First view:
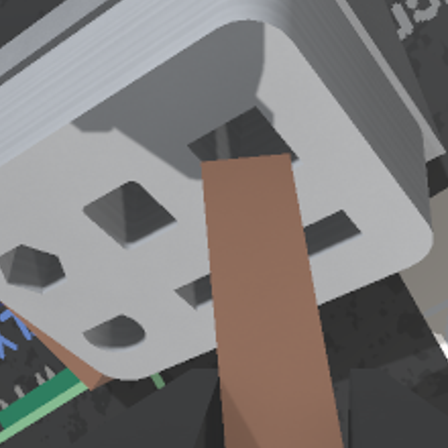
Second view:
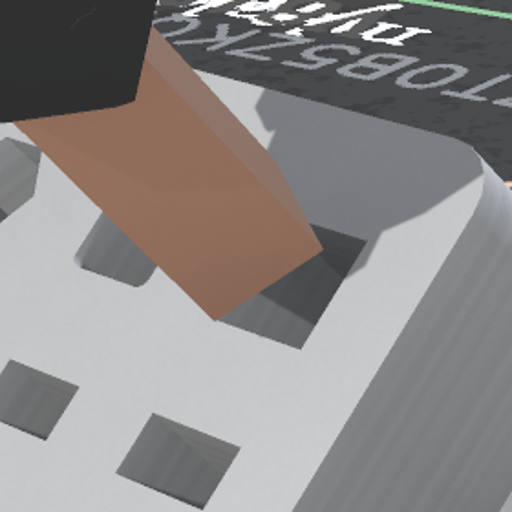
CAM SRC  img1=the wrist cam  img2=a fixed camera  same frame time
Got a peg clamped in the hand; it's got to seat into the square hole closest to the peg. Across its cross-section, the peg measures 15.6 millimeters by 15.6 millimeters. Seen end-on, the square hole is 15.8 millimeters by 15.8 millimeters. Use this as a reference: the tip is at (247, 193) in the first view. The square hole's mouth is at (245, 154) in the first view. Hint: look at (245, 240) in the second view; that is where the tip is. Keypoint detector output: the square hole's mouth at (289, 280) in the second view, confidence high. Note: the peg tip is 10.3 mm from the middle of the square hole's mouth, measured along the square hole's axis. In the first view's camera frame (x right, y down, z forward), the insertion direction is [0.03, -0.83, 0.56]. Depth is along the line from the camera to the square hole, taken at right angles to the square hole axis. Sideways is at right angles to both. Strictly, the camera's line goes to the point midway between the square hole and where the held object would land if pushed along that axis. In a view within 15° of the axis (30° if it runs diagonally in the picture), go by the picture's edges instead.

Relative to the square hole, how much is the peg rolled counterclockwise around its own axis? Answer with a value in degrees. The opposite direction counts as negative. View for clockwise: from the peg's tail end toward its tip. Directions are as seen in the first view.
-32.8
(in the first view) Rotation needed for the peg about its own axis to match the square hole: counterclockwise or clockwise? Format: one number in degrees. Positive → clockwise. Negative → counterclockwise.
-32.8
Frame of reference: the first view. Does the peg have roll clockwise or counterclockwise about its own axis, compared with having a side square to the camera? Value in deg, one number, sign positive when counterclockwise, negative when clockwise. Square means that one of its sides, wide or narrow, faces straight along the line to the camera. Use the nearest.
-3.0
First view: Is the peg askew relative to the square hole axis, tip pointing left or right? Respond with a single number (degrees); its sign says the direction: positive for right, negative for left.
-7.0
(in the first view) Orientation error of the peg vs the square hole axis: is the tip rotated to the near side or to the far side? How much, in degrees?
3.9° to the far side
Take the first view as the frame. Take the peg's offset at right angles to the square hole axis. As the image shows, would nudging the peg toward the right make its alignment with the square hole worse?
Yes
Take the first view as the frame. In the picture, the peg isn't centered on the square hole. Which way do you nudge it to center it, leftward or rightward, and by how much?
Leftward, 0.7 mm
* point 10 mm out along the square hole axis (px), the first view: (243, 191)
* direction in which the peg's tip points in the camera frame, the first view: [-0.09, -0.79, 0.60]
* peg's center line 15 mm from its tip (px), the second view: (187, 180)
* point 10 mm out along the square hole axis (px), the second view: (245, 237)
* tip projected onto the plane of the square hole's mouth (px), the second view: (290, 284)
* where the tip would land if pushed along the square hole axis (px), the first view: (249, 154)
